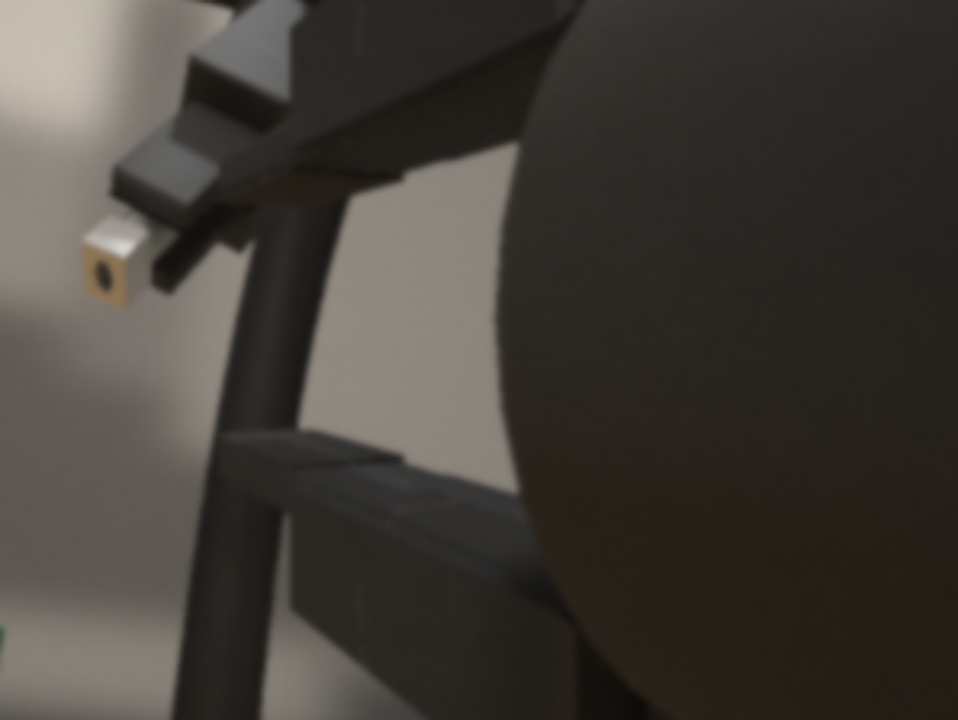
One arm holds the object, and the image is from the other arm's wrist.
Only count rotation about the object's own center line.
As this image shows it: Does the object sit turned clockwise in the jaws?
no
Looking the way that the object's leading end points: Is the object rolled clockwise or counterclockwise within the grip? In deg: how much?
clockwise, 9°
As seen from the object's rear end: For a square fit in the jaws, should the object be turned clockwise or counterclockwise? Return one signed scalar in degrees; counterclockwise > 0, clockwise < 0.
9
